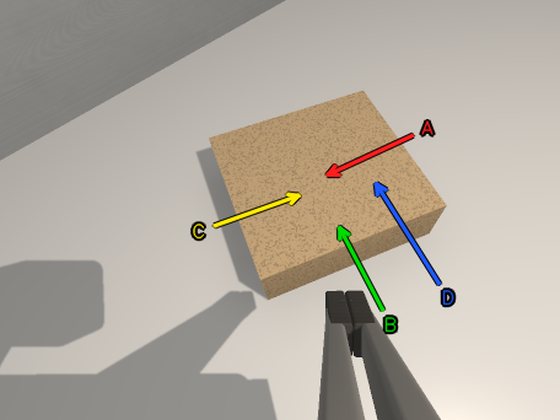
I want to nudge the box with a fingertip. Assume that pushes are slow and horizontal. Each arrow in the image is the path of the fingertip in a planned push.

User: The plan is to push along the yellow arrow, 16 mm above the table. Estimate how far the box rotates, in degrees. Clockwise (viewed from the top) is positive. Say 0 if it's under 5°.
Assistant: 0
